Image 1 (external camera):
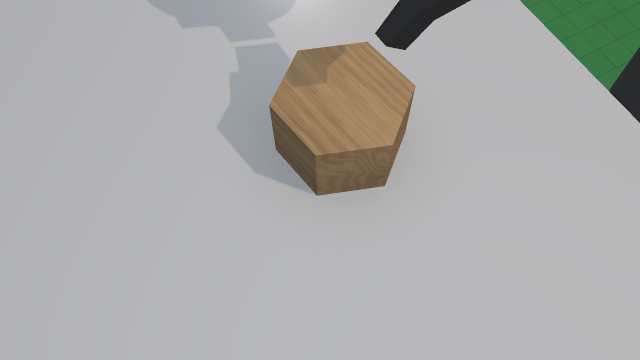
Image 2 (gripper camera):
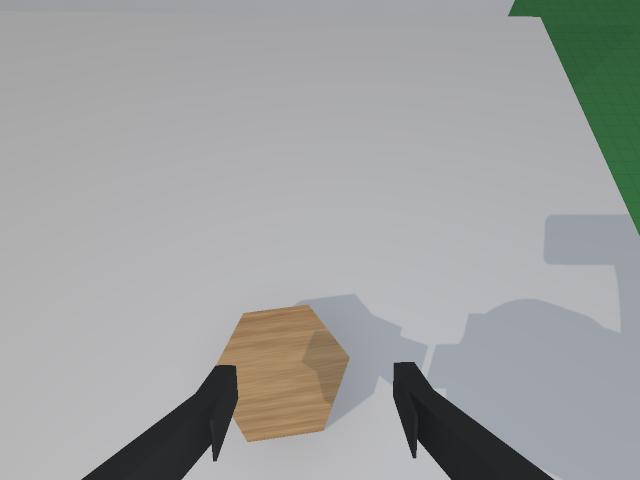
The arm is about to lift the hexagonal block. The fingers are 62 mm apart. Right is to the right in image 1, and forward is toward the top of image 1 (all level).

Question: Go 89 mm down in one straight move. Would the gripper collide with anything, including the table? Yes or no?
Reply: Yes
